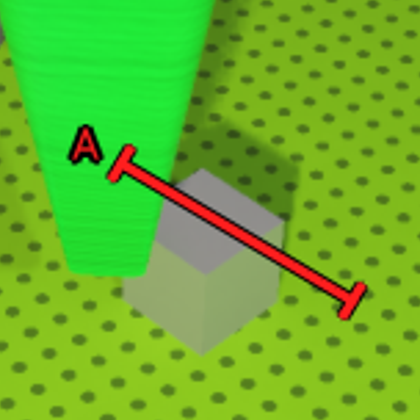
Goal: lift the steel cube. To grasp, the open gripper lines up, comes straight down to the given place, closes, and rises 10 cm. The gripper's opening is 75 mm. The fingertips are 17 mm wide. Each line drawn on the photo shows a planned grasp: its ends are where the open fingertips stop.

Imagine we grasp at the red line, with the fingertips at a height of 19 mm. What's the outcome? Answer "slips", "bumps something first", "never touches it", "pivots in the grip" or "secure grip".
secure grip
